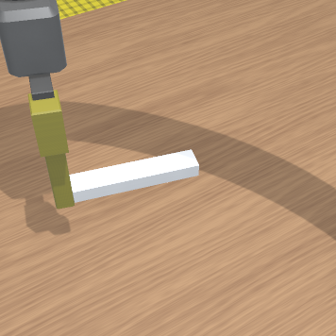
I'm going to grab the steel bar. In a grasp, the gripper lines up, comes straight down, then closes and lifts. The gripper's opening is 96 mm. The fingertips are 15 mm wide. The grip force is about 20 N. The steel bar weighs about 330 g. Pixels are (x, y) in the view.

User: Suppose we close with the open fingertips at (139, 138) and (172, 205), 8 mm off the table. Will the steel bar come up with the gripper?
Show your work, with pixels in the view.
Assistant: Way in: clear.
The fingers overlap it by 7 mm from their tips.
Width at the pads: 23 mm
Once gripped, the pads press on it head-on.
Weight: about 330 g
Center of mass: (134, 175), 21 mm horizontally from the middle of where it's gripped
The pads can hold that.
Answer: Yes
